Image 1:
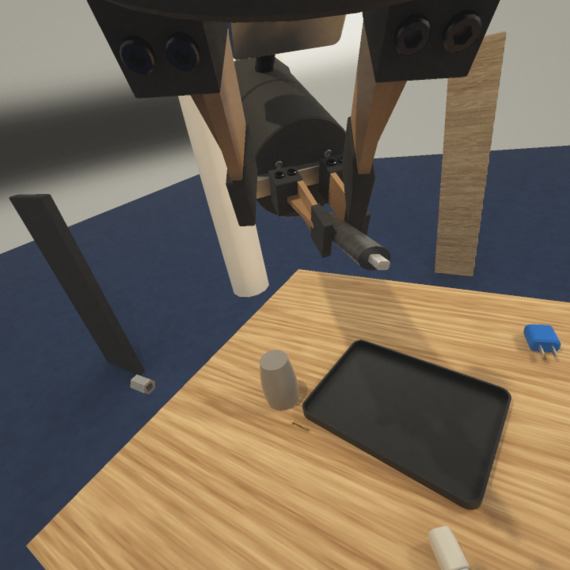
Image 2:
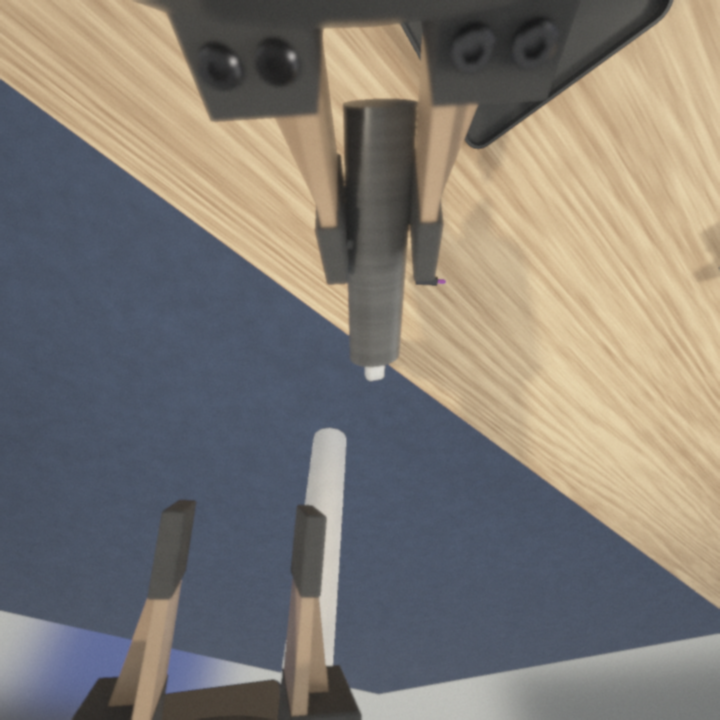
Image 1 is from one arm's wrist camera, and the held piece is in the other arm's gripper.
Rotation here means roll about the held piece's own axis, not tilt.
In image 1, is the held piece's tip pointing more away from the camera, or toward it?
Toward
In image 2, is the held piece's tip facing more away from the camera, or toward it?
Away
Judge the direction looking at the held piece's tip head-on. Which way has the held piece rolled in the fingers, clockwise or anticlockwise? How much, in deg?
16° clockwise
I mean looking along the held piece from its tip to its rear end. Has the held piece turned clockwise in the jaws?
Yes
